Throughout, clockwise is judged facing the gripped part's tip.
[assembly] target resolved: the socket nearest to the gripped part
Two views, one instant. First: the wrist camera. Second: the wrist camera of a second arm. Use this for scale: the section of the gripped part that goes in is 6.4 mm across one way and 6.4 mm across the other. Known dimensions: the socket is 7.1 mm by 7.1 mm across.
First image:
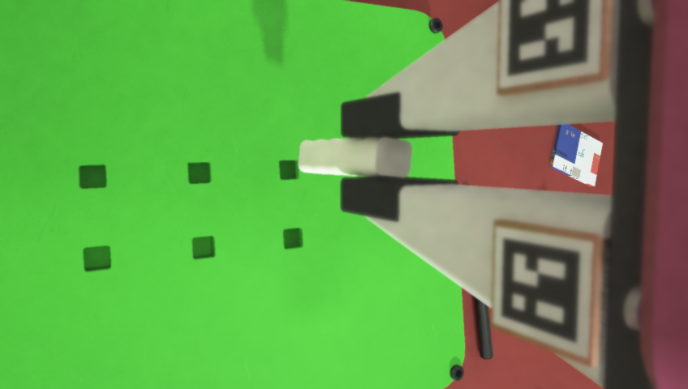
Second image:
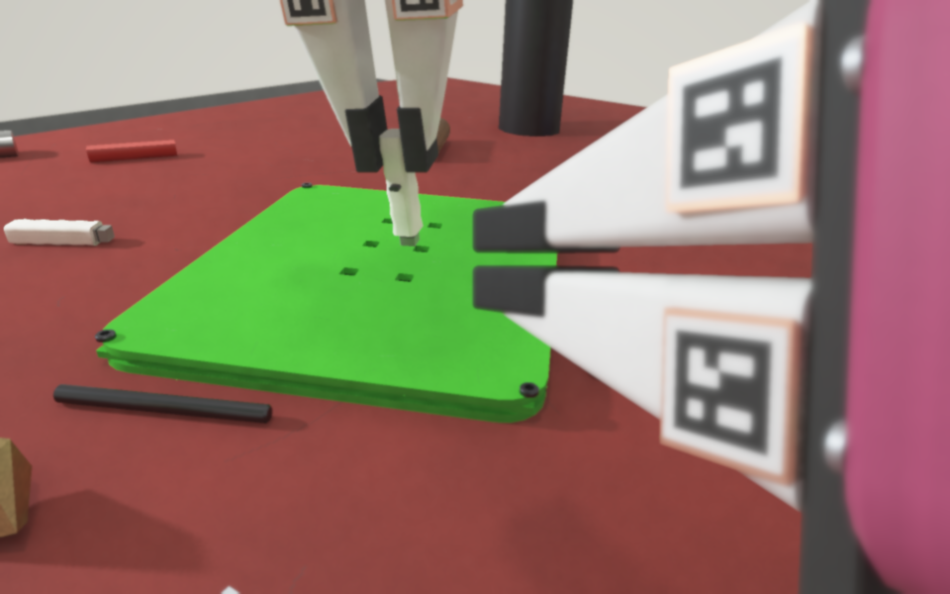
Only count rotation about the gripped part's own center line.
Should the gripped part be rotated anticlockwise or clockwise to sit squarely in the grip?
Clockwise
